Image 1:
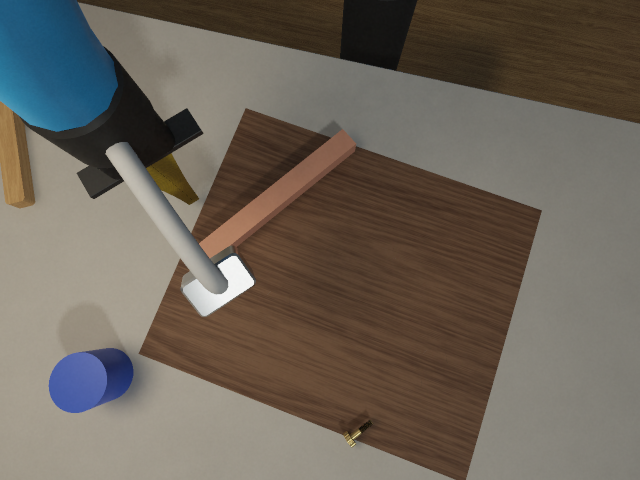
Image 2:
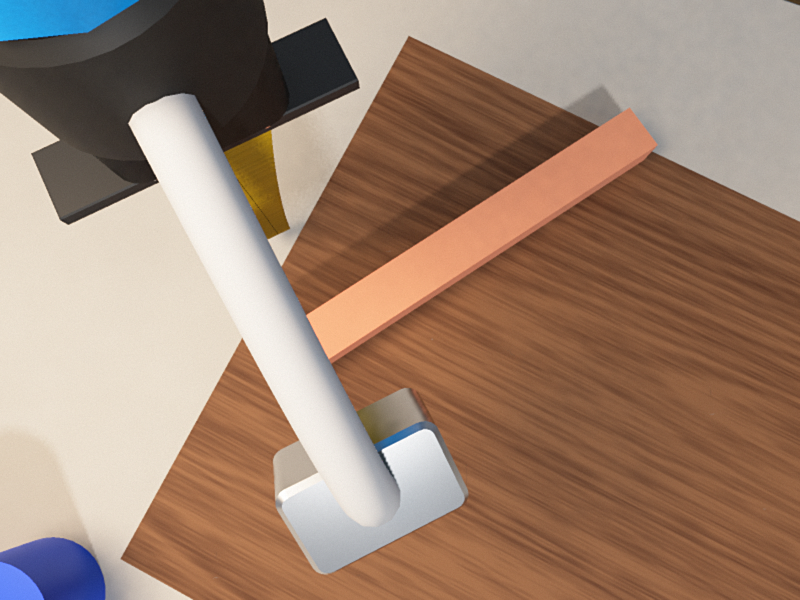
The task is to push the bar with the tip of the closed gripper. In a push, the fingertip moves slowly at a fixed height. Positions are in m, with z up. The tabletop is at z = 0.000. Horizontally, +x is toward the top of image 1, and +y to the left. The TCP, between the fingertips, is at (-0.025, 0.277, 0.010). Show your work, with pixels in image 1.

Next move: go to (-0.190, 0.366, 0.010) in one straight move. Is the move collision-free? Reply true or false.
Path of the gripper's tip: (193, 200) to (90, 367)
Height above the table: 0.010 m to 0.010 m
After 0.160 m, a finger hits the cylinder at (75, 353).
Answer: false
